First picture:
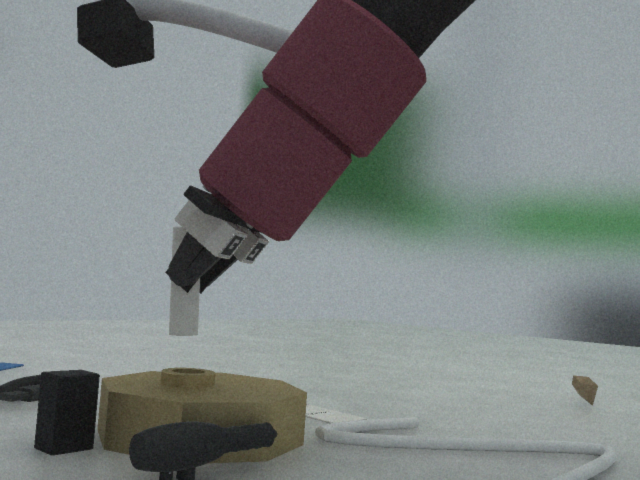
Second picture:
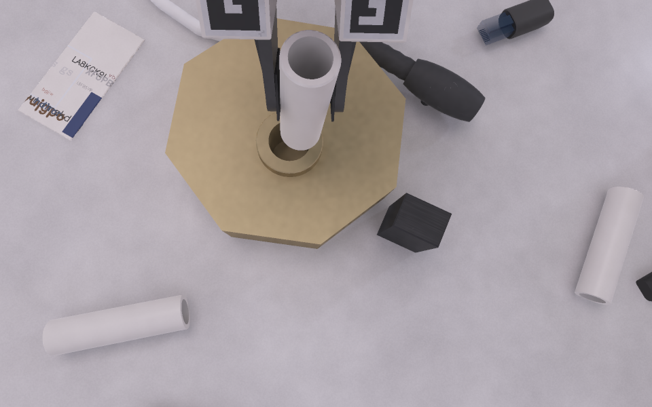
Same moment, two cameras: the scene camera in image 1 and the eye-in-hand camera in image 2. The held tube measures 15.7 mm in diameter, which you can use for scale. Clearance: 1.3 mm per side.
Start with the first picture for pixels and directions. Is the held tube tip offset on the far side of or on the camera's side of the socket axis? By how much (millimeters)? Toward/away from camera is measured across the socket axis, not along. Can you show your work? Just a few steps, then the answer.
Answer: The first picture: tip at (183, 334), socket at (188, 371)
The second picture: tip at (300, 130), socket at (289, 140)
Let g be the gap along the axis, d the offset away from the first picture's camera, and s the offset to the right in the first picture
s ≈ -4.4 mm
In the first picture it looks 19.5 mm out along the axis: 0.99 g + 0.13 d = 19.5
In the second picture it looks 4.4 mm across the axis (right is positive): -0.93 d - 0.38 s = 4.4
Solving: g = 20.1 mm, d = -2.9 mm
Answer: 2.9 mm to the camera's side

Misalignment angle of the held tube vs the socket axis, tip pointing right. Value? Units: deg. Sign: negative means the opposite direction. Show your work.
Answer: Tip at (183, 334)
20 mm back along its center line: (184, 297)
If it were straight, that would be at (186, 297)
The difference has a component of 1.6 px left
At about 1.86 px/mm, that's 1.6 / 1.86 = 0.9 mm
Its top leans asin(0.9 / 20) = 3° that way, so its tip points right
Answer: 3
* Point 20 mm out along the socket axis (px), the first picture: (191, 334)
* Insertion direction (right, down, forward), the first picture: [-0.07, 1.00, -0.07]
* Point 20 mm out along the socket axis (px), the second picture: (288, 124)
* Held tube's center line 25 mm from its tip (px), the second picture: (303, 107)
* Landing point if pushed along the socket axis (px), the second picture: (300, 146)
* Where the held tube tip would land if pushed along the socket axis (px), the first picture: (180, 371)
